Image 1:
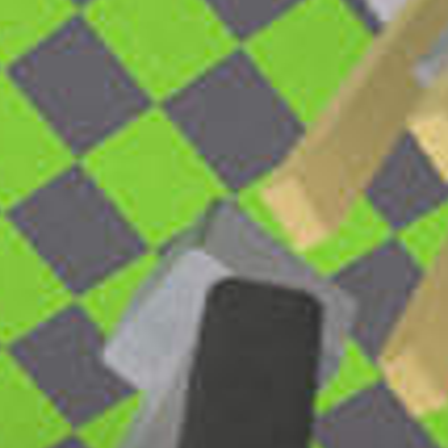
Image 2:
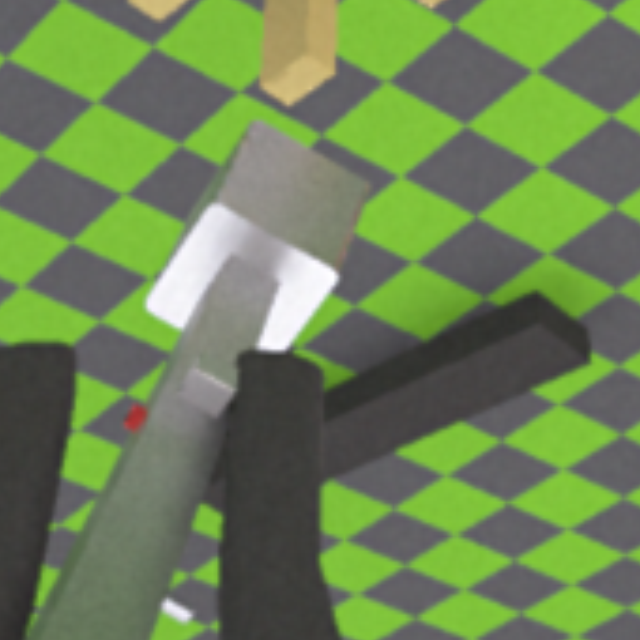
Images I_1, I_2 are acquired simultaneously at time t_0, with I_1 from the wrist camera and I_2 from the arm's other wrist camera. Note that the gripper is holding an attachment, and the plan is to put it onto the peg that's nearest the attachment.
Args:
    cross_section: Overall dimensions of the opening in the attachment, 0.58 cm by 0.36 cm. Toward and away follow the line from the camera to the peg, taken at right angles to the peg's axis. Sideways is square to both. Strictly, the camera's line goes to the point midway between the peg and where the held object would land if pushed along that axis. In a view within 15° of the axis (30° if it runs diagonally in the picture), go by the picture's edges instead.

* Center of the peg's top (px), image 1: (294, 217)
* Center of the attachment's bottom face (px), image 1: (243, 299)
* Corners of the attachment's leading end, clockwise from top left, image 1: (218, 190), (359, 302), (268, 406), (127, 297)
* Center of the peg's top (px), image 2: (297, 83)
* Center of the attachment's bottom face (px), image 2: (278, 201)
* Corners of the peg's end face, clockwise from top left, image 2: (259, 90), (306, 57), (335, 76), (288, 109)
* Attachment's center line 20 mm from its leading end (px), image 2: (195, 390)
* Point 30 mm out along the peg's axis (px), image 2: (283, 409)
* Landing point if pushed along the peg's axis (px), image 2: (285, 76)
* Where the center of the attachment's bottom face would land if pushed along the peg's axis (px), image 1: (306, 210)
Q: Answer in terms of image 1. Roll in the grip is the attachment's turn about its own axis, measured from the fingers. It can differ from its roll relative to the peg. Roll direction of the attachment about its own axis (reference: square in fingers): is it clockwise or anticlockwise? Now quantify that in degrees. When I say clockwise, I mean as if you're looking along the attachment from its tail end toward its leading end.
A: Clockwise, 25°
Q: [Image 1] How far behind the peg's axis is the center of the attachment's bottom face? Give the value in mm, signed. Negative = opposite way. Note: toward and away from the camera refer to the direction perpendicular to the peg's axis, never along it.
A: -1
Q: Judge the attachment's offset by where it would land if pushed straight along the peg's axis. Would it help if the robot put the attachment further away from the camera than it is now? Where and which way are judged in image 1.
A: Yes
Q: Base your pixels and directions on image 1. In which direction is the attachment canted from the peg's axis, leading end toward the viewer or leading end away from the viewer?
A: Away
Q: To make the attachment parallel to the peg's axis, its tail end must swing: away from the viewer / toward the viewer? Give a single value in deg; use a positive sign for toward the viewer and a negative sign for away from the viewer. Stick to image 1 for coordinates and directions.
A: -17
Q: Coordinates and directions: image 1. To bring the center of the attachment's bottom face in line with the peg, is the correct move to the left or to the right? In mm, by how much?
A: 0 mm
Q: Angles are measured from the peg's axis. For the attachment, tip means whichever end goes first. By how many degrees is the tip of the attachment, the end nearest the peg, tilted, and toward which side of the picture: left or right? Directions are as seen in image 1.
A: 6° to the left
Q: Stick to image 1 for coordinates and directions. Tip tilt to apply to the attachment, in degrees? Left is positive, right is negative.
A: -6°
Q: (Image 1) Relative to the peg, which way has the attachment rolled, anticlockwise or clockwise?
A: Anticlockwise
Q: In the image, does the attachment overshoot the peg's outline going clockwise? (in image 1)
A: No.
